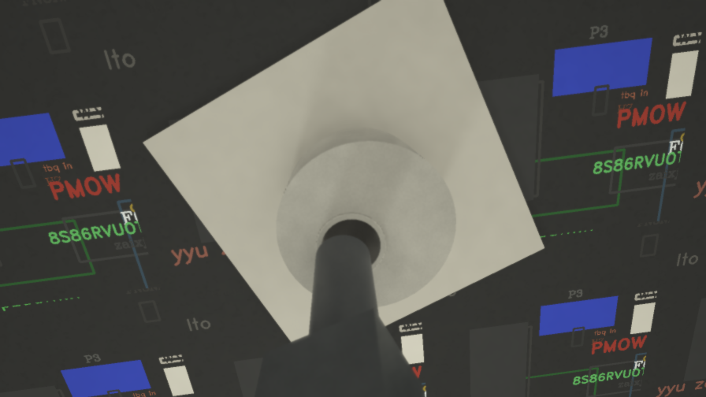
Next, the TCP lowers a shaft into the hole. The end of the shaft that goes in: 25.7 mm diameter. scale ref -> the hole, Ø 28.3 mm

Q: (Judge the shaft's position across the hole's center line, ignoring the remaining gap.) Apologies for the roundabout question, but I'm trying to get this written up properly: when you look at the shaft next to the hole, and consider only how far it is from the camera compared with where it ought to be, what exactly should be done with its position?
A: Move it closer to the camera

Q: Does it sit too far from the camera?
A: Yes.

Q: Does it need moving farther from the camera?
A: No.

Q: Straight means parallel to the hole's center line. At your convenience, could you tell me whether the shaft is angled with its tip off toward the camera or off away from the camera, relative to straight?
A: Toward

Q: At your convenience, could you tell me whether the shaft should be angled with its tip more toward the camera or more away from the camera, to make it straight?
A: Away

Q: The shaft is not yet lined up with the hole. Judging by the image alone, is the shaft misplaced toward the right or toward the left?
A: Toward the left

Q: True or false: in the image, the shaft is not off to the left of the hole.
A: False

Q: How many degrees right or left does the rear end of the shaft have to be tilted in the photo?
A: 2° right.
